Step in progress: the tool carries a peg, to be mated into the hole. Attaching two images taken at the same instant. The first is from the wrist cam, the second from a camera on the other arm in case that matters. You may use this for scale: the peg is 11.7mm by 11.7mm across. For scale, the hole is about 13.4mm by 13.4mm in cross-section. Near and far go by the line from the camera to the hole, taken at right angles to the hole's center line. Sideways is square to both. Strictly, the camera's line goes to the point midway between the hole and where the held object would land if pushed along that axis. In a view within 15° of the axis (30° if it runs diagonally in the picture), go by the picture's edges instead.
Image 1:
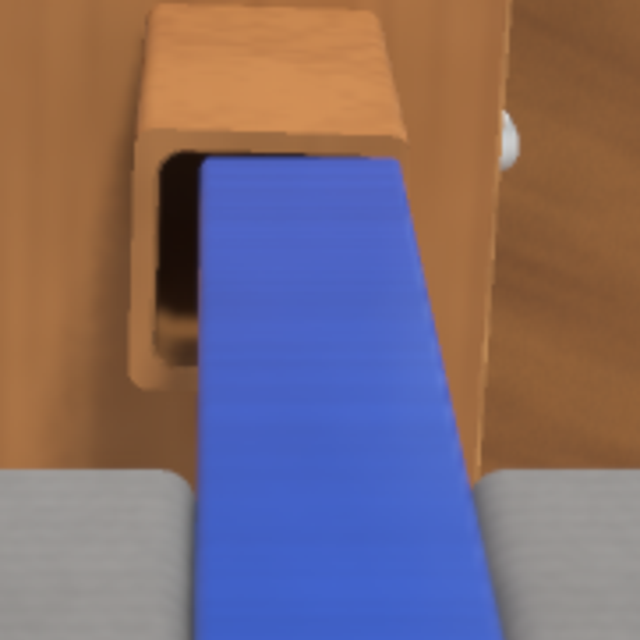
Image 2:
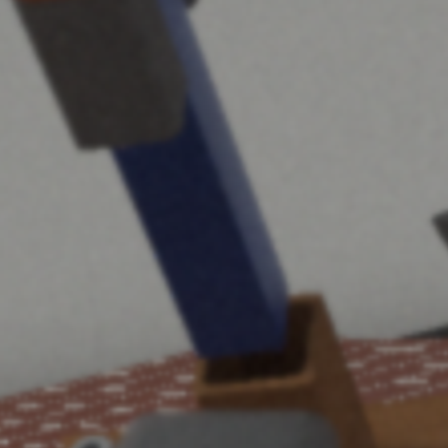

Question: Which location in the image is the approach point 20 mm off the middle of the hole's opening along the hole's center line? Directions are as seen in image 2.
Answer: [216, 235]

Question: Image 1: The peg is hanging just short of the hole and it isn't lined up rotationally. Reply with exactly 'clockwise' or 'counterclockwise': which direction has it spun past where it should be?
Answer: counterclockwise

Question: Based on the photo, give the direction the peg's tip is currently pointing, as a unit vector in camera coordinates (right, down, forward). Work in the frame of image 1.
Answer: [0.00, -0.33, 0.94]

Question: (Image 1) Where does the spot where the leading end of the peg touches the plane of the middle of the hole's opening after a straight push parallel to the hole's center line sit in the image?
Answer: [298, 240]

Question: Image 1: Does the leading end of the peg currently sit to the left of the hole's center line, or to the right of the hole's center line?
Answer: Right

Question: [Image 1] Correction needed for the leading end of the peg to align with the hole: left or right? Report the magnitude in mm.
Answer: Left, 1.9 mm

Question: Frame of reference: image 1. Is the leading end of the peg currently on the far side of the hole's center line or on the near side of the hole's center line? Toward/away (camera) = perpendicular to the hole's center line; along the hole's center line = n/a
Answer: Near side

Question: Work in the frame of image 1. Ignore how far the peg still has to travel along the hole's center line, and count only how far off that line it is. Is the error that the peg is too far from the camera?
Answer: No

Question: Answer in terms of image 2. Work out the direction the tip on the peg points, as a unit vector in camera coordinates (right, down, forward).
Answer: [0.15, 0.68, 0.72]

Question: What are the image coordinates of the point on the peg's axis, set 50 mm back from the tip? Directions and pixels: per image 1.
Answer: [332, 610]

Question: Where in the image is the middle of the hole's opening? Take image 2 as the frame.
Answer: [258, 342]

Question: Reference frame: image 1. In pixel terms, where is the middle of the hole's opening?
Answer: [267, 264]

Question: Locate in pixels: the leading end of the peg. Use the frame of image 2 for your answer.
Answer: [243, 322]

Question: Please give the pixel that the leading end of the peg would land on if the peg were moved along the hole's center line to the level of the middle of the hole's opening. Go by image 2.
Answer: [248, 334]

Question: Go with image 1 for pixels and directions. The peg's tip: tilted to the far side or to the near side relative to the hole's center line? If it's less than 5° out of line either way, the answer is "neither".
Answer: neither

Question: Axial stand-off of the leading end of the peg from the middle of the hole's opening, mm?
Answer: 2.3 mm

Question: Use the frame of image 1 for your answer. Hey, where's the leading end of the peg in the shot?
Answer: [299, 252]

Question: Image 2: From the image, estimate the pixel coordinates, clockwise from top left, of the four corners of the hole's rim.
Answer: [214, 311], [312, 300], [303, 375], [203, 386]

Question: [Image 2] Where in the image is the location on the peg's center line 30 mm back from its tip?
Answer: [178, 156]

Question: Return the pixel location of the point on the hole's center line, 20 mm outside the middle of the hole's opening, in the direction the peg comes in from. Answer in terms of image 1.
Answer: [274, 381]
